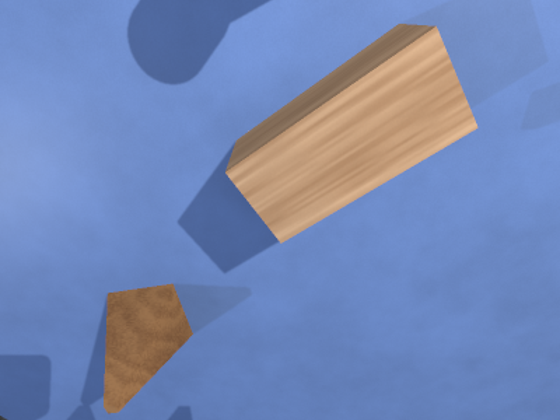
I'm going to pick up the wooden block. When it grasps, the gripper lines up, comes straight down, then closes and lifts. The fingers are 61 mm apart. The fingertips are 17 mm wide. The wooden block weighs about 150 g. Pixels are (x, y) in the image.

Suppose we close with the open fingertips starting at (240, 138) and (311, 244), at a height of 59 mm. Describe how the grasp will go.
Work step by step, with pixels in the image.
Way in: clear.
Between the pads: nothing. They close 5 mm short of it.
Answer: The fingers miss it, and close on air.
